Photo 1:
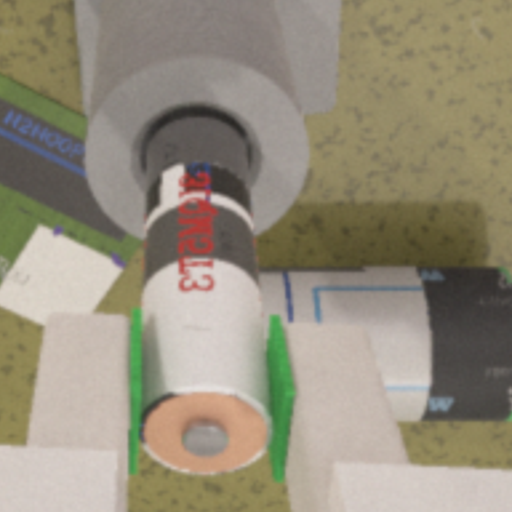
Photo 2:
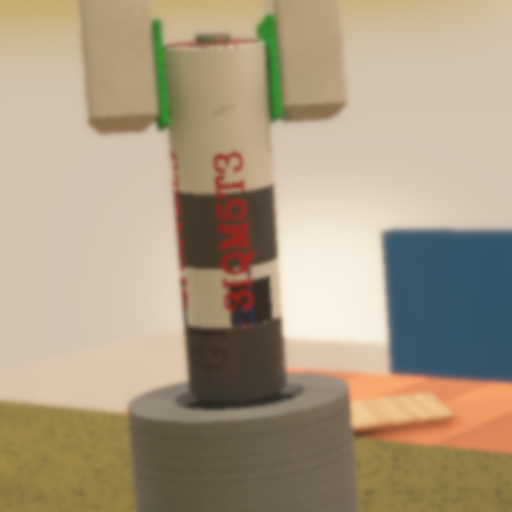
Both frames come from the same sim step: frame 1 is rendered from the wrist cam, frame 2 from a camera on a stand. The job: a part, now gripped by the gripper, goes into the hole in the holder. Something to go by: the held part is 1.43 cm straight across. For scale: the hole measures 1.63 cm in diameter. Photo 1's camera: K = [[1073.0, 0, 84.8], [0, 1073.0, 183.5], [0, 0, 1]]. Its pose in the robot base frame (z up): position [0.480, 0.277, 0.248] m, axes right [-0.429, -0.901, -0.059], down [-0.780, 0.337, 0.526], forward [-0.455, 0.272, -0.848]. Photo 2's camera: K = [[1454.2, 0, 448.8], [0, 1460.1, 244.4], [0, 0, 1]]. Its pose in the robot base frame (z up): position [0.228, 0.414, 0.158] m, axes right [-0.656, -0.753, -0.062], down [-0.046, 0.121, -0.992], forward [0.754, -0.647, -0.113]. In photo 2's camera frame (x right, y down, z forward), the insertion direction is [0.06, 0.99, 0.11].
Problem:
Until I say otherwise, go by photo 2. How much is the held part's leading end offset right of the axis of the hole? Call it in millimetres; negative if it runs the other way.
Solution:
-0.1
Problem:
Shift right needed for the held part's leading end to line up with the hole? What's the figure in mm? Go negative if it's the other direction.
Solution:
0.1
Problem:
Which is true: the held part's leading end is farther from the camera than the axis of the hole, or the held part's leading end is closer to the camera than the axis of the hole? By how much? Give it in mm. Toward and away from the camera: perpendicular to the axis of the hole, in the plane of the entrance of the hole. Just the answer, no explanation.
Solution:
Farther, 0.9 mm
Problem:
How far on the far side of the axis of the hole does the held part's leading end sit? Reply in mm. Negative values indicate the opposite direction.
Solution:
0.9
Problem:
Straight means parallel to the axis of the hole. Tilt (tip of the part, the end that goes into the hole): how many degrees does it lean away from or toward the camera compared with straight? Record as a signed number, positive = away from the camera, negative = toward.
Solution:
6°
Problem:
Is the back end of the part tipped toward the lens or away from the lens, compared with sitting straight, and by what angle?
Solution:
Toward the lens, 6°
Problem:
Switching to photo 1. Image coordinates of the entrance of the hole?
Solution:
(195, 160)
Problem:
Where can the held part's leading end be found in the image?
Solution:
(196, 157)
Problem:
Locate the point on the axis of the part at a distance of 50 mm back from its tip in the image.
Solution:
(205, 434)
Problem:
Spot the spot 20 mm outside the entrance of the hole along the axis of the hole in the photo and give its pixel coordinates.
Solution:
(200, 239)
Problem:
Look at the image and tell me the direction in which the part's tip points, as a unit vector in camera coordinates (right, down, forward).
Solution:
[0.06, -0.61, 0.79]
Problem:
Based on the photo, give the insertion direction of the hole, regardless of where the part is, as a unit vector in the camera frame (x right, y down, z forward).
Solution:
[0.06, -0.53, 0.85]
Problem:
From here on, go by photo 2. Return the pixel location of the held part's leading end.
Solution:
(238, 388)
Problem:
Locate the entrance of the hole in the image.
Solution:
(239, 394)
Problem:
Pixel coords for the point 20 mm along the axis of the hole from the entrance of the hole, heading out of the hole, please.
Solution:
(228, 258)
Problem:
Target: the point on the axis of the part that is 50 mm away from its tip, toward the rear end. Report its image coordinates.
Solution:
(213, 42)
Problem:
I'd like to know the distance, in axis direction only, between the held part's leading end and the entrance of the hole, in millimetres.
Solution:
0.8 mm
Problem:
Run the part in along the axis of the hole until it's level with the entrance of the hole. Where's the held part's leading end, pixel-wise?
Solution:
(238, 393)
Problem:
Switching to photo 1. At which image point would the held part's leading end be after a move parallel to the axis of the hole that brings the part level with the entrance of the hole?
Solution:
(196, 154)
